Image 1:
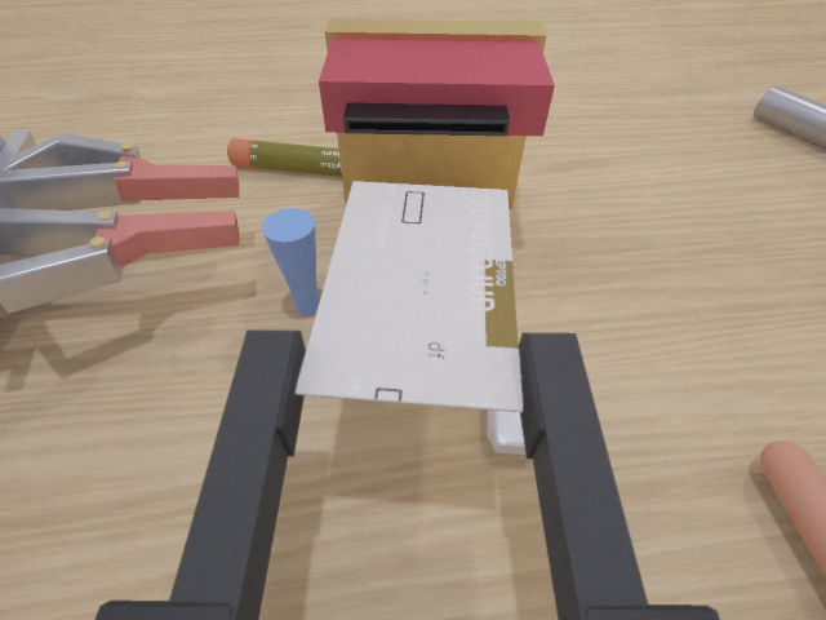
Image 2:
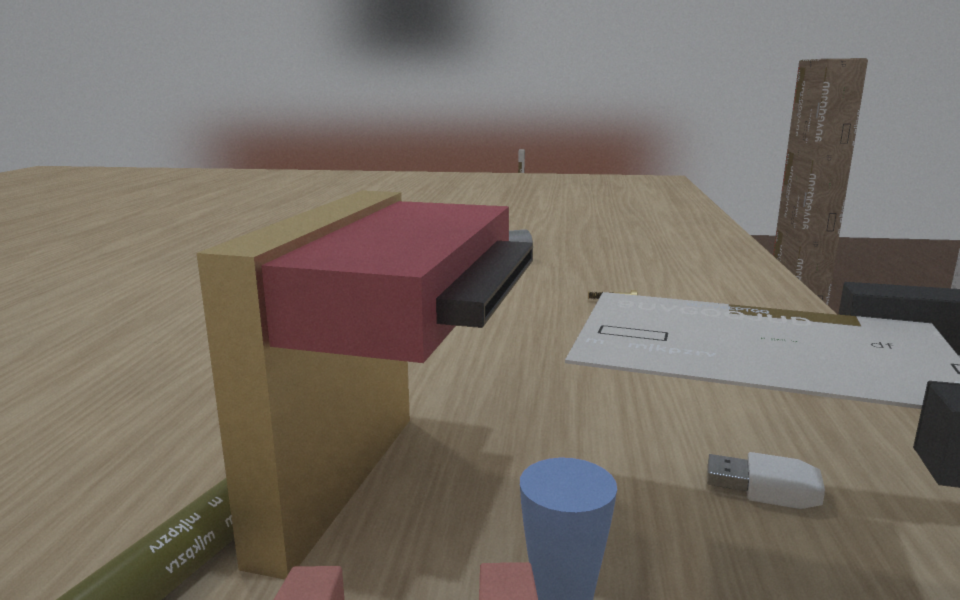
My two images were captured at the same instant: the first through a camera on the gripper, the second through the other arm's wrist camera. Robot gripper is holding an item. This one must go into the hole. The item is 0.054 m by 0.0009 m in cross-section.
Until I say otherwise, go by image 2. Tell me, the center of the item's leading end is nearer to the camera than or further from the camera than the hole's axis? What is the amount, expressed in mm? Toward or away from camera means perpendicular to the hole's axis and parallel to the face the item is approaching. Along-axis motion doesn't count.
4.9 mm further
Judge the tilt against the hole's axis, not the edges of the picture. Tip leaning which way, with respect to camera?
Away from the camera.
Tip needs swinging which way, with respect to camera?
Toward the camera.
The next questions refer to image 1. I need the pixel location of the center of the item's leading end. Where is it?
(429,186)
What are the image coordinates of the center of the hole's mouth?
(426,127)
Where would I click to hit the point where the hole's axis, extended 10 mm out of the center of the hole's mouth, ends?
(426,142)
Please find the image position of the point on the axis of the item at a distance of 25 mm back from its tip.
(424,233)
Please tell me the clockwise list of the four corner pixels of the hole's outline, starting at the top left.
(348,122), (505,125), (503,132), (348,130)
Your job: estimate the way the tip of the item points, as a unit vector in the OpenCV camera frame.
[0.08, -0.76, 0.65]
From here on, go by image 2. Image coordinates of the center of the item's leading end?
(586,323)
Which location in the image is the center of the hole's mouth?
(512,279)
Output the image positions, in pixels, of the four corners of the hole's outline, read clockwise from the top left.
(532,249), (532,258), (485,319), (485,307)
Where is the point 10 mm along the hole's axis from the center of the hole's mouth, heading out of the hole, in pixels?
(549,282)
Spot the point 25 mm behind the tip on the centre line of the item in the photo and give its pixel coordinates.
(684,333)
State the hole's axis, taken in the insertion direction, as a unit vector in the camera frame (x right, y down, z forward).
[-0.97, -0.08, 0.25]
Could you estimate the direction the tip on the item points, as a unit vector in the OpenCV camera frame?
[-0.95, -0.10, 0.30]
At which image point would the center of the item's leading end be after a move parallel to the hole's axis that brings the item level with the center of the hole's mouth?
(512,316)
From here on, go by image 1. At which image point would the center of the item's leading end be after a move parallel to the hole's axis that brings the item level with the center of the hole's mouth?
(429,154)
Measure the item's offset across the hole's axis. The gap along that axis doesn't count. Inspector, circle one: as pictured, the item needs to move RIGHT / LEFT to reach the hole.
Left
